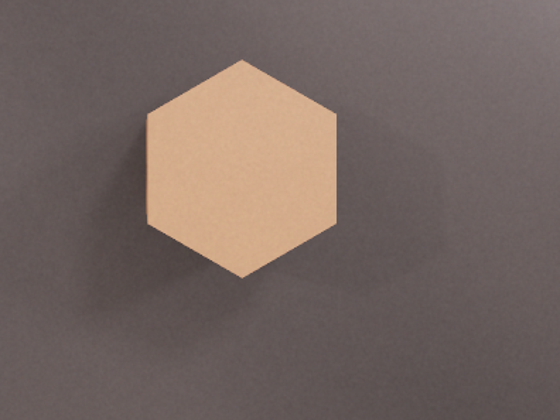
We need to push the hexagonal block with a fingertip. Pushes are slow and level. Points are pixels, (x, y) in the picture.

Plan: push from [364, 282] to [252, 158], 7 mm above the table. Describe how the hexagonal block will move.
It slides, and turns counterclockwise by about 30° (seen from above).
